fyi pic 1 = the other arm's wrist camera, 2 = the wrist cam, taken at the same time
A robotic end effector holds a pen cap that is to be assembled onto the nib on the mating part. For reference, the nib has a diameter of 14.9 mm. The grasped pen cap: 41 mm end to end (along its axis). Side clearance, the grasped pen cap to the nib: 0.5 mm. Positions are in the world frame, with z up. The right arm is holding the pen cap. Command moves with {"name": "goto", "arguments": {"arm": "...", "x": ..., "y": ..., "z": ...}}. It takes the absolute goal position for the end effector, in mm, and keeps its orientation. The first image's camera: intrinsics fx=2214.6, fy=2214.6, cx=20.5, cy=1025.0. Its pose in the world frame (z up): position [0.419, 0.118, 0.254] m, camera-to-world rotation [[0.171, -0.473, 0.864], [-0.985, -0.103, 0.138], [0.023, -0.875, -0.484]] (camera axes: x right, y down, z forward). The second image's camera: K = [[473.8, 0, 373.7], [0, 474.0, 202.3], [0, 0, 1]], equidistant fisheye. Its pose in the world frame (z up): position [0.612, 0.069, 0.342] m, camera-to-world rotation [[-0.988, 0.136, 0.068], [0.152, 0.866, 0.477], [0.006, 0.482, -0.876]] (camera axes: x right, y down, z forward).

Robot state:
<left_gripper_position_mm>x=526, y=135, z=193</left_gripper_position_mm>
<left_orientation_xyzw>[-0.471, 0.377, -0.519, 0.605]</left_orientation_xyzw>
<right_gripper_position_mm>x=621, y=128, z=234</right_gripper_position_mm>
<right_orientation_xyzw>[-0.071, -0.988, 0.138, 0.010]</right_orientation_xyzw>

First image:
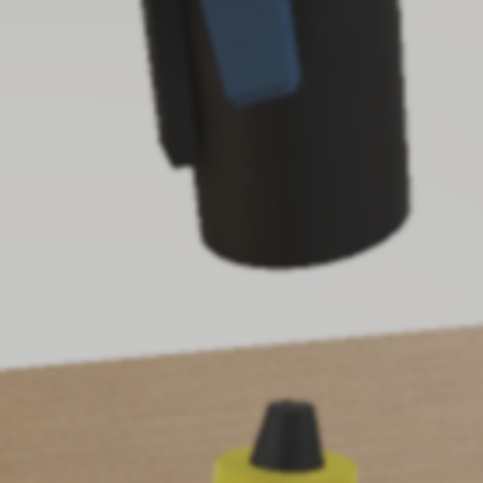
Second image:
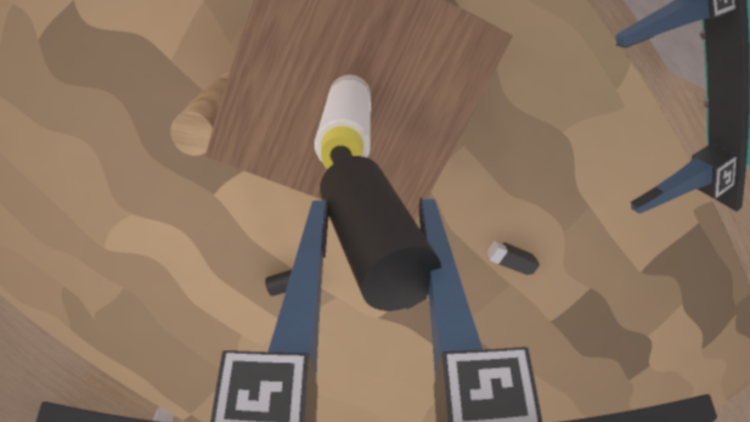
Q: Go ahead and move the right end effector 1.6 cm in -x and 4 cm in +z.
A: {"name": "goto", "arguments": {"arm": "right", "x": 605, "y": 128, "z": 274}}
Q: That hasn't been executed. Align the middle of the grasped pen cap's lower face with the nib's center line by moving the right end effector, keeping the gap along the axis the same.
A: {"name": "goto", "arguments": {"arm": "right", "x": 625, "y": 128, "z": 234}}
